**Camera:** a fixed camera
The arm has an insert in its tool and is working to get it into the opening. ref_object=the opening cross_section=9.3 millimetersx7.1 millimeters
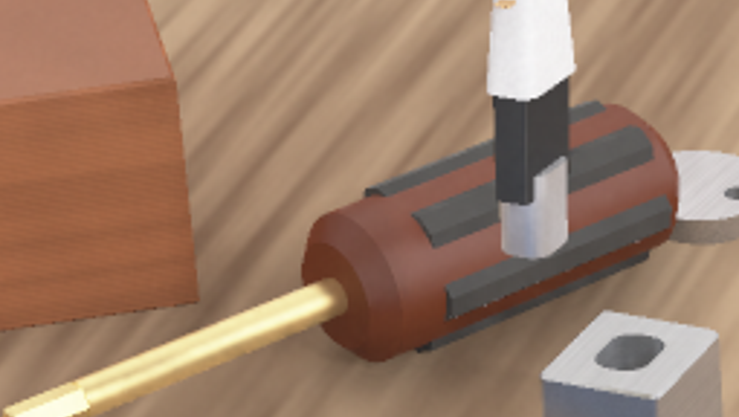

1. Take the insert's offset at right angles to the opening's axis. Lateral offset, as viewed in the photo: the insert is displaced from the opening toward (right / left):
Left
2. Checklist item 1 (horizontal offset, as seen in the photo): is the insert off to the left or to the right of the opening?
Left
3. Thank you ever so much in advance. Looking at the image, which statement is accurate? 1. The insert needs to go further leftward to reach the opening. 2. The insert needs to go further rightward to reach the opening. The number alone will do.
2
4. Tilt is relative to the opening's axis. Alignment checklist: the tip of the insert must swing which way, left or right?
right
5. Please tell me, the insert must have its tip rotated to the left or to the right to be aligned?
To the right.
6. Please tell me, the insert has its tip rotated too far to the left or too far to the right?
Too far to the left.
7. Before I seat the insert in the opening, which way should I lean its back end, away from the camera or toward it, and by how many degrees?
Toward the camera, by 4 degrees.
